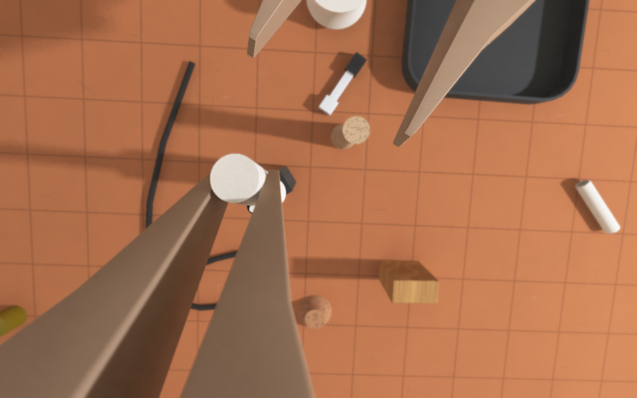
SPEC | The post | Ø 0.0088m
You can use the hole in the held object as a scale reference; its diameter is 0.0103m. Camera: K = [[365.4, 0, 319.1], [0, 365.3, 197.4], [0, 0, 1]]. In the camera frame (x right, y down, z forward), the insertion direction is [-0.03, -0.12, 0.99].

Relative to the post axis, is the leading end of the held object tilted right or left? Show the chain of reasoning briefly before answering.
Leading end at (270, 192)
50 mm back along its center line: (238, 179)
If it were straight, that would be at (250, 212)
The difference has a component of 11.5 px left
At about 3.8 px/mm, that's 11.5 / 3.8 = 3.0 mm
Its back end leans asin(3.0 / 50) = 3° that way, so its leading end points right
=> Right

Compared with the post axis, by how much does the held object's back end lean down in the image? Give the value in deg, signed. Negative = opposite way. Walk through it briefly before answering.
Leading end at (270, 192)
50 mm back along its center line: (238, 179)
If it were straight, that would be at (250, 212)
The difference has a component of 32.4 px up in the image
At about 3.76 px/mm, that's 32.4 / 3.76 = 8.6 mm
Its back end leans asin(8.6 / 50) = 10° that way, so its leading end points down in the image
=> -10

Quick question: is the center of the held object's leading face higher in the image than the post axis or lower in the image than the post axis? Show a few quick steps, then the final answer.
Leading end at (270, 192), post at (252, 209)
Gap along the axis ≈ 3.0 mm
Pushed straight on, it lands at (271, 192)
Its miss has a component of 16.8 px up in the image
Scale that way ≈ 2.42 px/mm
Offset = 16.8 / 2.42 = 6.9 mm
=> Higher
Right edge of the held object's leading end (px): (285, 192)
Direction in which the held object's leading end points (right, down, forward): [0.03, 0.05, 1.00]
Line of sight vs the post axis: 12°
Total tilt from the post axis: 11°
